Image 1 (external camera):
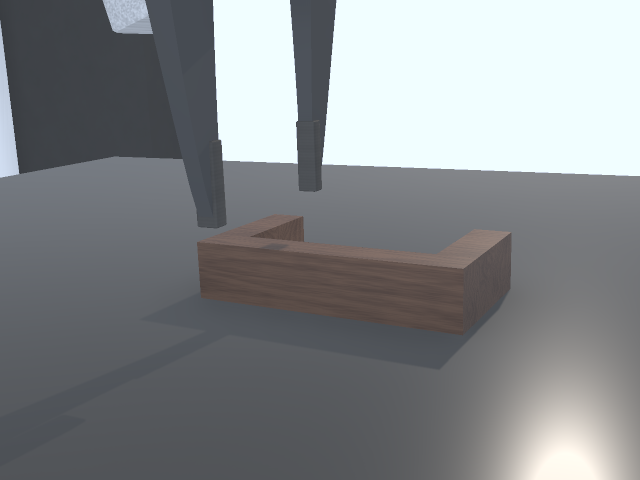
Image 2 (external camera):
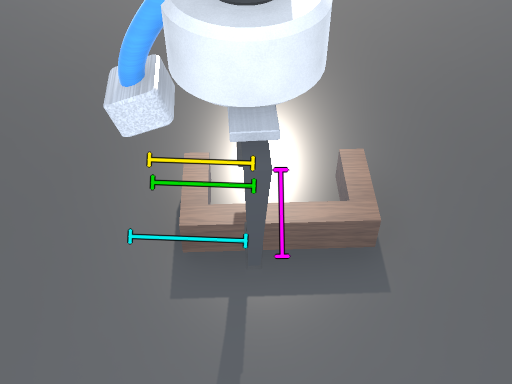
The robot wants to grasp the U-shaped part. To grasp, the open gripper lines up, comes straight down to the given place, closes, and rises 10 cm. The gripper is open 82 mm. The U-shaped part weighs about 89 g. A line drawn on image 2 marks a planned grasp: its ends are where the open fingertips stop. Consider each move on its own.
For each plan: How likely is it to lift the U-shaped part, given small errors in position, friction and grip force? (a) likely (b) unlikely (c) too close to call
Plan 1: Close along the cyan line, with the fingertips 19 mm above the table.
b
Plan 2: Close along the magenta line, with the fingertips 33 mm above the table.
b
